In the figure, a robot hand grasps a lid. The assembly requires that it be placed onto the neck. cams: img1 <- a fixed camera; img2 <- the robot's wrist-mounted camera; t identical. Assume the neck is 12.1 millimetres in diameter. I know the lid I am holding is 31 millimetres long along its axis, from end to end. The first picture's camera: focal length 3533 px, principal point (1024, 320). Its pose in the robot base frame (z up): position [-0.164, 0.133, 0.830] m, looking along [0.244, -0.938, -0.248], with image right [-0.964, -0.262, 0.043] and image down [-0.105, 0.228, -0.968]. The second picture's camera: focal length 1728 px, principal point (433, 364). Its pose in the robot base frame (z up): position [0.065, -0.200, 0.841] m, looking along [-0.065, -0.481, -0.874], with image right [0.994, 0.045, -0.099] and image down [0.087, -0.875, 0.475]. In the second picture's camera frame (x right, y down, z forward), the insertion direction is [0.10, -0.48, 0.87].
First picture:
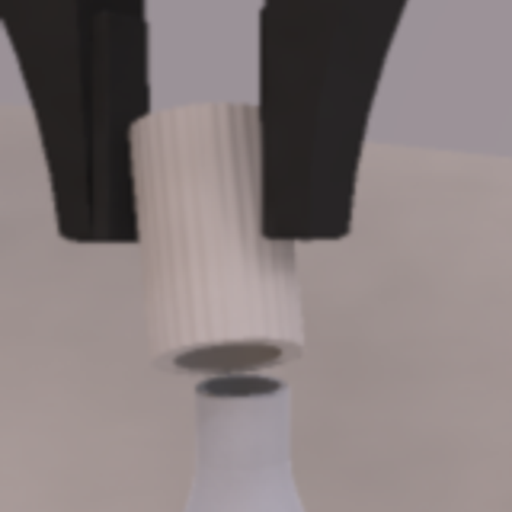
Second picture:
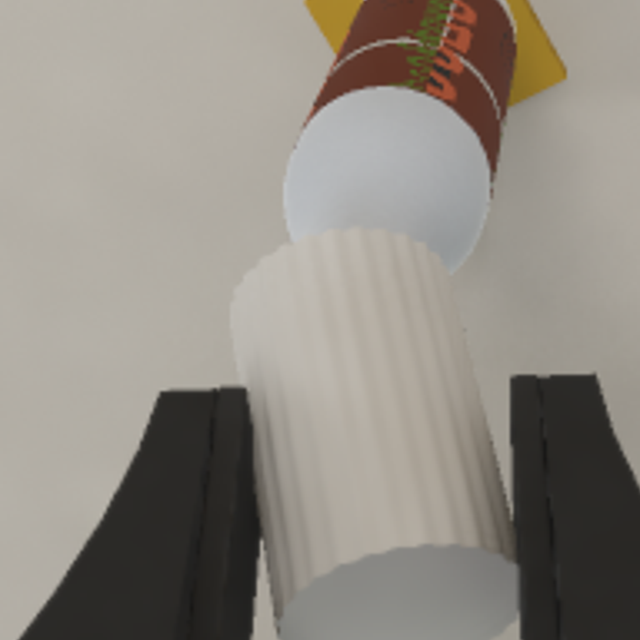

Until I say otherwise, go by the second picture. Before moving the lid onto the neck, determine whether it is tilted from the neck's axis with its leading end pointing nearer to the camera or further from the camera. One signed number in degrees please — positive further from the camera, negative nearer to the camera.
-19

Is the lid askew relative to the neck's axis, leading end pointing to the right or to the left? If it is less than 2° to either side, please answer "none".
left

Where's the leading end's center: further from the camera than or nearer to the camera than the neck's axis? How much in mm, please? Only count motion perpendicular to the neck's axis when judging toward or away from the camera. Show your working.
The second picture: leading end at (341, 303), neck at (347, 315)
The first picture: leading end at (228, 356), neck at (242, 386)
Let g be the gap along the axis, d the offset away from the second picture's camera, and s the offset to the right in the second picture
s ≈ -0.9 mm
In the second picture it looks -0.8 mm out along the axis: 0.47 g + 0.88 d + 0.01 s = -0.8
In the first picture it looks 3.8 mm out along the axis: 0.96 g + 0.2 d + 0.18 s = 3.8
Solving: g = 4.9 mm, d = -3.5 mm
=> nearer, 3.5 mm
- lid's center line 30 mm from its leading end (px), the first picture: (207, 136)
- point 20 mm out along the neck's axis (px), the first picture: (240, 237)
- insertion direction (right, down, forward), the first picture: [-0.04, 0.97, 0.25]
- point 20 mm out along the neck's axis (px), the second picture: (312, 426)
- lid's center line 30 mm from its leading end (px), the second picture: (400, 597)
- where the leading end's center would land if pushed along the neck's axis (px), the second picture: (349, 279)
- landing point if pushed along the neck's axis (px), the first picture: (228, 392)
